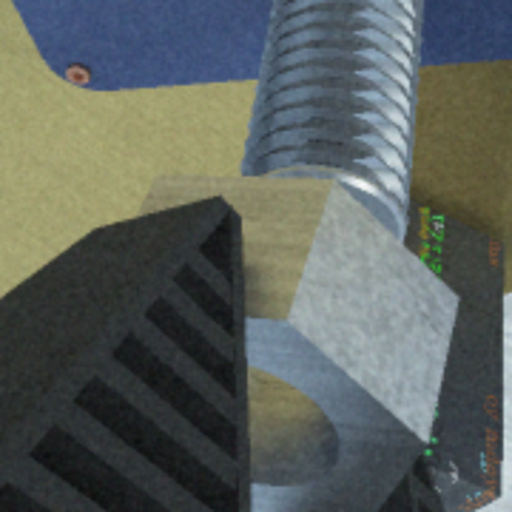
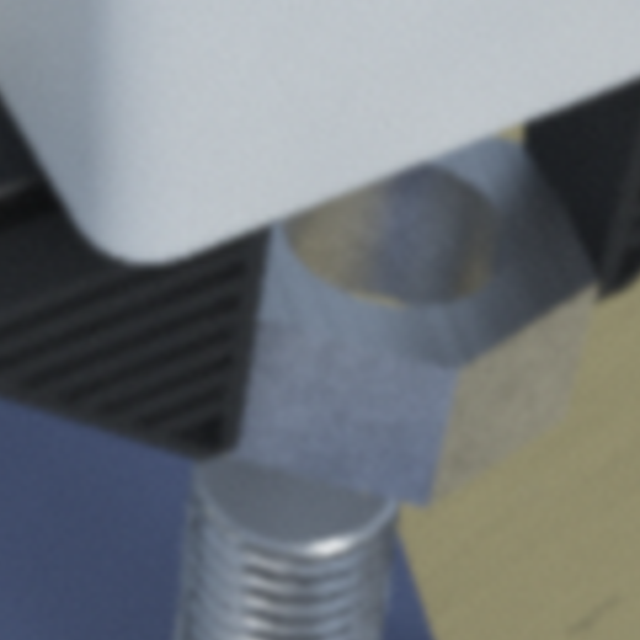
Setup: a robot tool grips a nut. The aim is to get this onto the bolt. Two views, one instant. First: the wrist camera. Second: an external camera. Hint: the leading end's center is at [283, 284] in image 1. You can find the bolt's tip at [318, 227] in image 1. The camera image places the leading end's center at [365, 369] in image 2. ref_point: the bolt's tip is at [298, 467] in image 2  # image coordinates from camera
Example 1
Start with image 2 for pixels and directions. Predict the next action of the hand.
Tilt the nut's rear end 3° left and 9° toward the camera, pivoting on its leading end. Shift the nut 4.9 mm left and 3.2 mm toward the camera. Then push it straight on.
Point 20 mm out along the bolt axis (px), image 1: [297, 386]
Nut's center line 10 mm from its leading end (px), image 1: [255, 363]
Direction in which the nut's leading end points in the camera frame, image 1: [0.29, -0.64, 0.71]
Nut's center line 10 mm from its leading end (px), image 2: [382, 287]
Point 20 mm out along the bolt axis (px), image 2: [315, 329]
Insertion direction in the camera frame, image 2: [0.01, 0.60, 0.80]
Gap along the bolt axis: 11.5 mm
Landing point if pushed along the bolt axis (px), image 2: [355, 447]
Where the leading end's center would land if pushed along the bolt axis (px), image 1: [296, 196]
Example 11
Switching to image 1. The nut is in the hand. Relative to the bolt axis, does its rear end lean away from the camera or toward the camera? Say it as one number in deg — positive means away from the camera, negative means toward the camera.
-3
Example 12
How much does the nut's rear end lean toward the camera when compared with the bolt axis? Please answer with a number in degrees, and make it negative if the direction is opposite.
3
